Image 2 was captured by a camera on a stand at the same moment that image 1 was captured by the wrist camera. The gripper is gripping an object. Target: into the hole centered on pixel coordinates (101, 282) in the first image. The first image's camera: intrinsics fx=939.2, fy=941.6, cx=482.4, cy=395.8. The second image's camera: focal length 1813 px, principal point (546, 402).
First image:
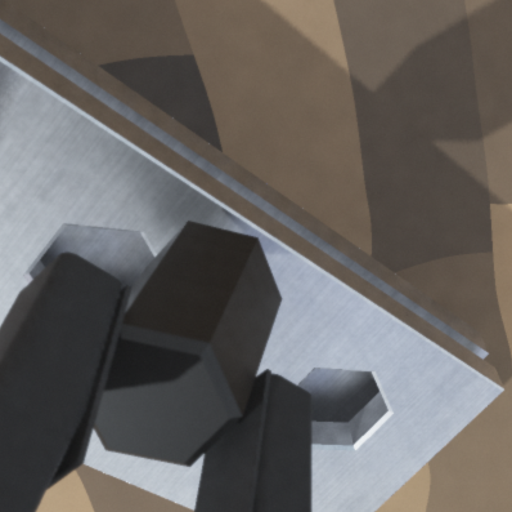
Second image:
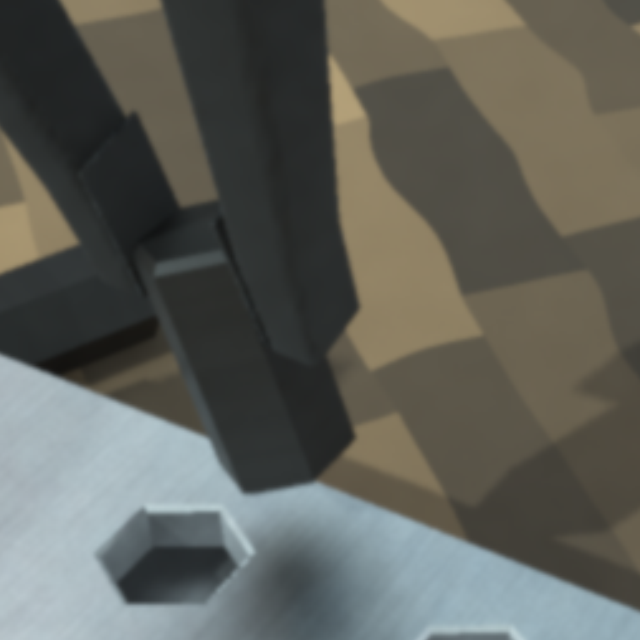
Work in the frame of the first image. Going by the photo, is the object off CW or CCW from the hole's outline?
It's off 2° CW.

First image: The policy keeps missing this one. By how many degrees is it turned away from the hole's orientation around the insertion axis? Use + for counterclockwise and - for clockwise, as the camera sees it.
-2°

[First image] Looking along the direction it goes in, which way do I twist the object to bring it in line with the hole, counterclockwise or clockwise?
Twist it 2° counterclockwise.

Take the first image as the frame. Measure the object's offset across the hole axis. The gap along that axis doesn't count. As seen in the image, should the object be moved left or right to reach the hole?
Left

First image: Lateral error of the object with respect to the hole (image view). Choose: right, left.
Right

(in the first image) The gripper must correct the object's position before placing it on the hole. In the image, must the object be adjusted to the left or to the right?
To the left

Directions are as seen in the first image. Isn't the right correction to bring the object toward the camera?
No

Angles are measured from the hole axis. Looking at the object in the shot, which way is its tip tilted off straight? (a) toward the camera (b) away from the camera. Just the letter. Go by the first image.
b

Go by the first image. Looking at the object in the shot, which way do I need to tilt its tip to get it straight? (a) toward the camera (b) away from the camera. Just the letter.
a

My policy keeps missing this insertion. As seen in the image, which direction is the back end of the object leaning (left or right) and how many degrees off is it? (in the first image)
Left, 14 degrees
